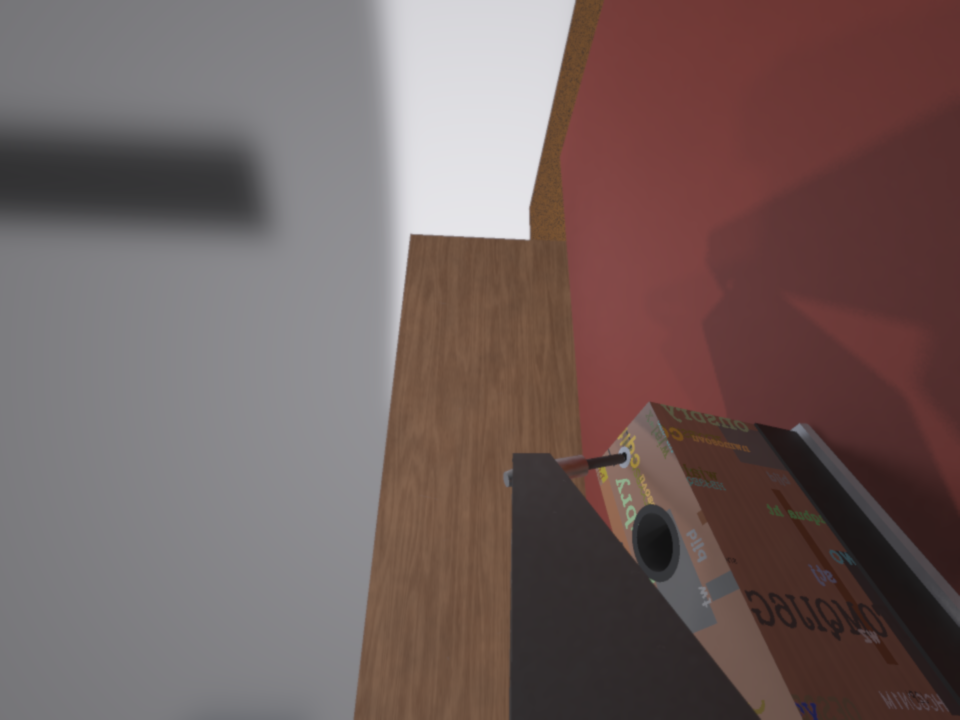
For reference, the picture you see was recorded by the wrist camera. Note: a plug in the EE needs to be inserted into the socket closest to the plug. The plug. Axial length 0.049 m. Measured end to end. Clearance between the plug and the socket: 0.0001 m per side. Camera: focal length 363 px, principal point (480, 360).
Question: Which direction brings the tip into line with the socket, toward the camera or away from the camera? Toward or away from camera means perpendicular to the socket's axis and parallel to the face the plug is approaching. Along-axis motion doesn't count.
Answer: Away

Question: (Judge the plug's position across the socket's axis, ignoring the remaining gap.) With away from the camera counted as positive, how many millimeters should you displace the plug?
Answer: 1.2 mm

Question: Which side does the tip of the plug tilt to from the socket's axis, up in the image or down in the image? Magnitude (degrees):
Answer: Up, 17.0°

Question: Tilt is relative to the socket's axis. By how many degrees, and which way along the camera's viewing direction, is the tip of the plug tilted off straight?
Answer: 5.4° away from the camera

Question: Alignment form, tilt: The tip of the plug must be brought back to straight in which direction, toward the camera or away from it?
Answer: The tip must be brought back 5.4° toward the camera.

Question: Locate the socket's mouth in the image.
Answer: (624, 457)

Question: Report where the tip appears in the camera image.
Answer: (622, 458)

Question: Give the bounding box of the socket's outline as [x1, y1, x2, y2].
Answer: [620, 451, 627, 462]

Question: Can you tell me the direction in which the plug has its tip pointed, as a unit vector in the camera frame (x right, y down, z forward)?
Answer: [0.95, -0.07, 0.31]

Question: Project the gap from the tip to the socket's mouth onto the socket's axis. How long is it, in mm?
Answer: 1.5 mm

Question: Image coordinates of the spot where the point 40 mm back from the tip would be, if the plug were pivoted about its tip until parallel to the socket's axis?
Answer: (525, 440)

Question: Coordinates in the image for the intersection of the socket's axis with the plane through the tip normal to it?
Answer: (620, 456)

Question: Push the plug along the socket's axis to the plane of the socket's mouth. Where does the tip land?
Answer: (625, 458)

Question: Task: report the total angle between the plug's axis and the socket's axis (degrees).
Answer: 17.8°
